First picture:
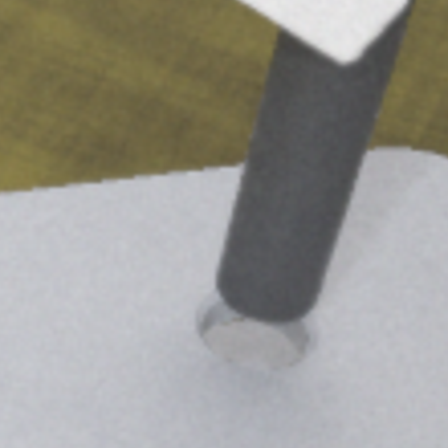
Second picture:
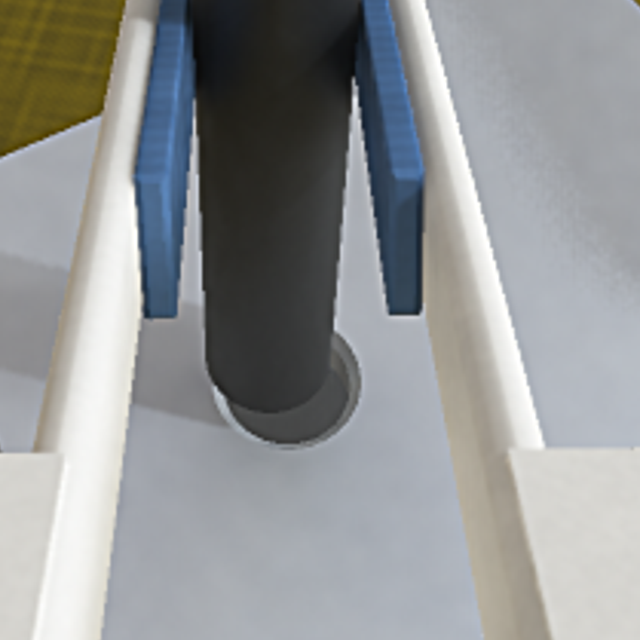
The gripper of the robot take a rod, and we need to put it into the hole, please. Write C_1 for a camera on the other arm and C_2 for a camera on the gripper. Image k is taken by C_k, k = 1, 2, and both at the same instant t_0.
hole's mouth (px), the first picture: (257, 324)
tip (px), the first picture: (265, 291)
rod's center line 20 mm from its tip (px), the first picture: (296, 185)
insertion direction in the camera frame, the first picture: [-0.05, 0.65, 0.76]
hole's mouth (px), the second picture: (286, 379)
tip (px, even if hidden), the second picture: (267, 360)
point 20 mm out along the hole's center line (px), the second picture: (284, 290)
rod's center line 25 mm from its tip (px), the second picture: (270, 238)
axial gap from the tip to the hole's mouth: 4.6 mm
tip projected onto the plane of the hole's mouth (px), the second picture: (268, 379)
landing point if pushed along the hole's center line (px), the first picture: (259, 315)

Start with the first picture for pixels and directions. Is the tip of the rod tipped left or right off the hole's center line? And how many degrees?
1° left

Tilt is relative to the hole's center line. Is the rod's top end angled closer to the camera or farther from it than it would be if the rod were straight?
It's angled closer to the camera.

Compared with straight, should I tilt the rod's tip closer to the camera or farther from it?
Closer to the camera.

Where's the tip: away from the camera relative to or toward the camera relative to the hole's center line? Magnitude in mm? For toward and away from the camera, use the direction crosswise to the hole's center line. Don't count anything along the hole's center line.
2.1 mm away

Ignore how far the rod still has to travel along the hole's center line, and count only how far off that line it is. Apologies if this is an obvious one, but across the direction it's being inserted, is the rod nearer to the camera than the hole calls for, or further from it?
further
